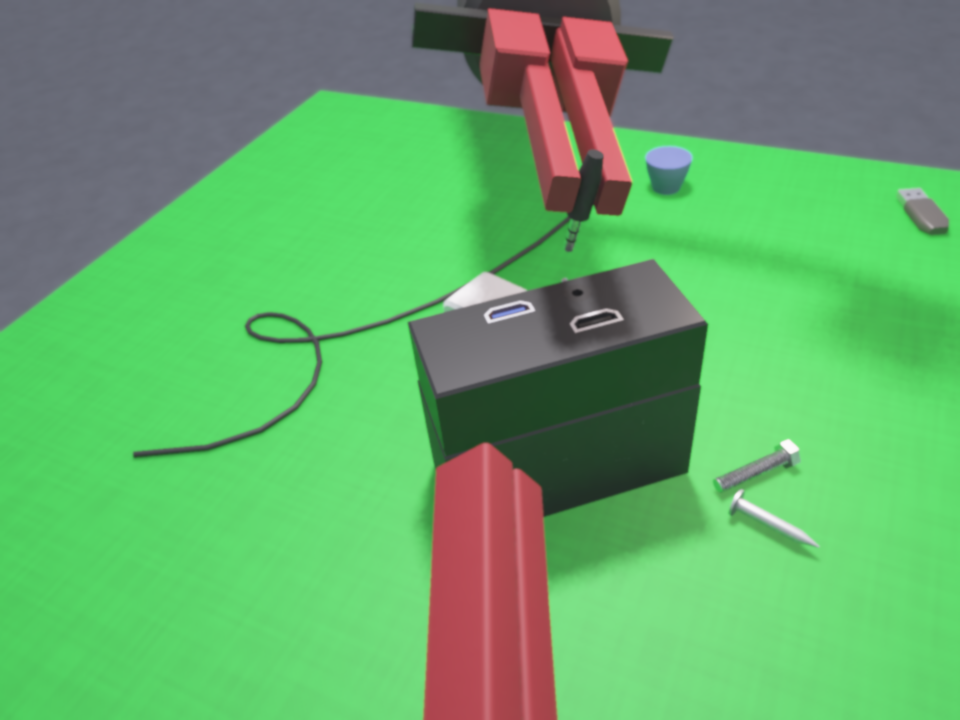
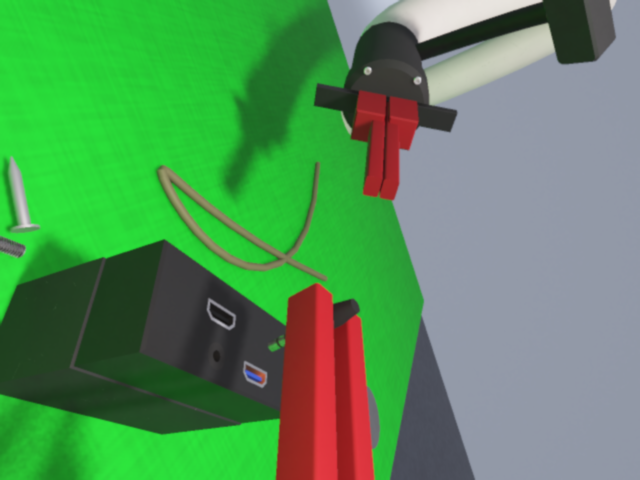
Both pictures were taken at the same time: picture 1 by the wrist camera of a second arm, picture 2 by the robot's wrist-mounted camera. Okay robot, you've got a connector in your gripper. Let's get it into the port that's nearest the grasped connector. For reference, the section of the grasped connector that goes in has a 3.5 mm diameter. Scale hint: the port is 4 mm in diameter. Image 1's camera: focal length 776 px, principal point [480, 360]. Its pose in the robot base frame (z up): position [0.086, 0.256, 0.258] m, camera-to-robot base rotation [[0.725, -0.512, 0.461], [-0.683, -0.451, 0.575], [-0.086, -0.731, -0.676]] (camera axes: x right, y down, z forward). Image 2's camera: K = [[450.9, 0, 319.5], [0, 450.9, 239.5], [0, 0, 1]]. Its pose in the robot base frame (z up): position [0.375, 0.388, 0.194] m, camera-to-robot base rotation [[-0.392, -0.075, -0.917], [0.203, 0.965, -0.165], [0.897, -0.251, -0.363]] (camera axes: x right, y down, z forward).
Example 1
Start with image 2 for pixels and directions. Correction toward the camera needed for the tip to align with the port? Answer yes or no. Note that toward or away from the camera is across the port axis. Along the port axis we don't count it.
Yes

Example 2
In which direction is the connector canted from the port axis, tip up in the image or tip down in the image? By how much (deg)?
12° down

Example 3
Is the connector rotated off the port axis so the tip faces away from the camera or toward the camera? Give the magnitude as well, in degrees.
7° away

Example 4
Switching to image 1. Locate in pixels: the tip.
[567, 249]

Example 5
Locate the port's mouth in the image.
[577, 292]

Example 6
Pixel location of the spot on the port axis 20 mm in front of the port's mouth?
[577, 243]

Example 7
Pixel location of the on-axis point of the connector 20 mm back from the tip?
[582, 198]

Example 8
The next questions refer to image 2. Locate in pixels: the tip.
[270, 347]

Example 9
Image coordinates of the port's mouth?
[216, 356]

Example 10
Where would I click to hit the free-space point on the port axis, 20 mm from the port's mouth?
[265, 346]

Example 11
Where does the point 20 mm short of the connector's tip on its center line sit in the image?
[316, 324]

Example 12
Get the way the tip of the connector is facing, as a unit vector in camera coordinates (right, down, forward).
[-0.78, 0.46, 0.42]

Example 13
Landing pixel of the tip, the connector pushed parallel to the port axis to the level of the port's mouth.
[223, 356]

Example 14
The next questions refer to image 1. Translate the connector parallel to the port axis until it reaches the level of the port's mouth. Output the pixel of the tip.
[568, 297]
